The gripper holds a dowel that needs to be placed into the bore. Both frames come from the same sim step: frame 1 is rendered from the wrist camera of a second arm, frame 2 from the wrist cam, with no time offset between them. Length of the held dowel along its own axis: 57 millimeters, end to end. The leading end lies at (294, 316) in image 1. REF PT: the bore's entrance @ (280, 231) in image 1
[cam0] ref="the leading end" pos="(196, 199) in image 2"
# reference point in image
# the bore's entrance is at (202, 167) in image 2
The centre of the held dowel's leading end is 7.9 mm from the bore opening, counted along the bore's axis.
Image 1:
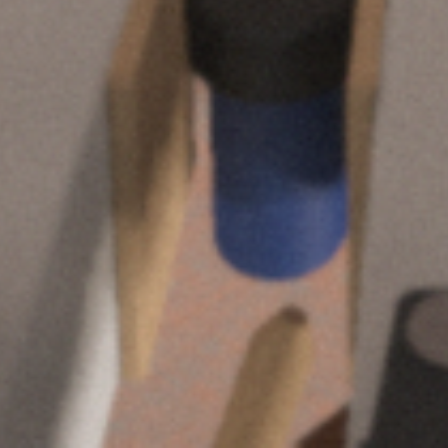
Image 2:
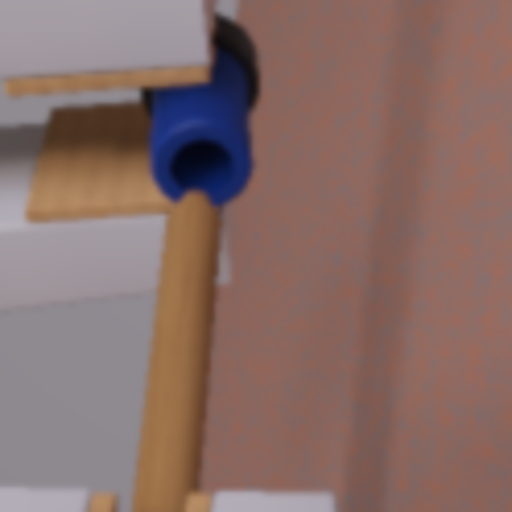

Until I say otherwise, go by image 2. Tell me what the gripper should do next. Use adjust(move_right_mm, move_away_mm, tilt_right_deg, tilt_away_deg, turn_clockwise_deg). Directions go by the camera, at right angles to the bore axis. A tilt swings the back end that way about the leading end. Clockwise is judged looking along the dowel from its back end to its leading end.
adjust(0.6, 1.0, 5, -17, 0)
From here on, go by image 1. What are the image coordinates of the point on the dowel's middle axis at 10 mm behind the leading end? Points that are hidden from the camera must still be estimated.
(257, 417)
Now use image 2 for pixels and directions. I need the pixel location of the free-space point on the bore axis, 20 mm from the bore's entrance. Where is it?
(204, 278)
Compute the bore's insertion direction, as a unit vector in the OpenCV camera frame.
[-0.09, -0.40, 0.91]
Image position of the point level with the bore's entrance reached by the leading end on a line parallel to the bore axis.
(195, 158)
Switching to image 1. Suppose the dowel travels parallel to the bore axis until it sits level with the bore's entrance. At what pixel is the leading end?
(293, 237)
